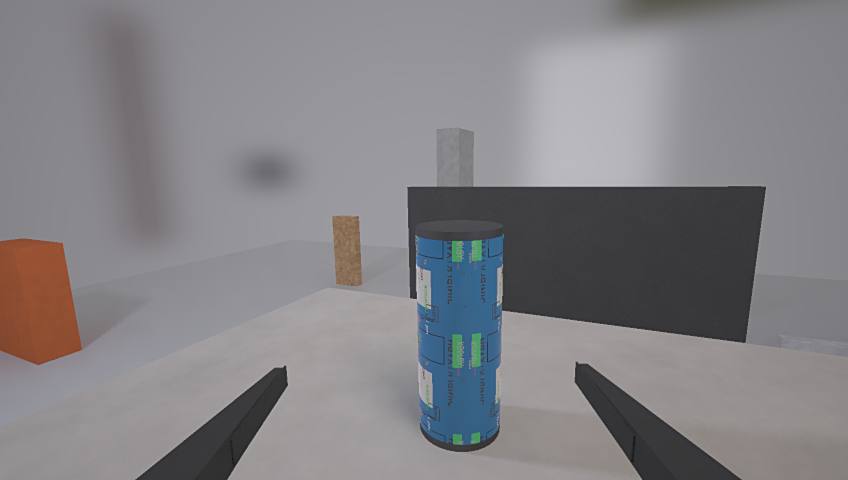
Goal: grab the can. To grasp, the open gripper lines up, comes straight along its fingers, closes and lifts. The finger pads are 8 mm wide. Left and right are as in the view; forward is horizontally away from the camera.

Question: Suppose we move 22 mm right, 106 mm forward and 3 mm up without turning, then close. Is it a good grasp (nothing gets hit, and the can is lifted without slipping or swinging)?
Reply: Yes

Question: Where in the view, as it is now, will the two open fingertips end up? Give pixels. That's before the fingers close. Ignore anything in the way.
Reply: (382, 280) and (543, 278)

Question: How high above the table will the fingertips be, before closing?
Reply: 102 mm
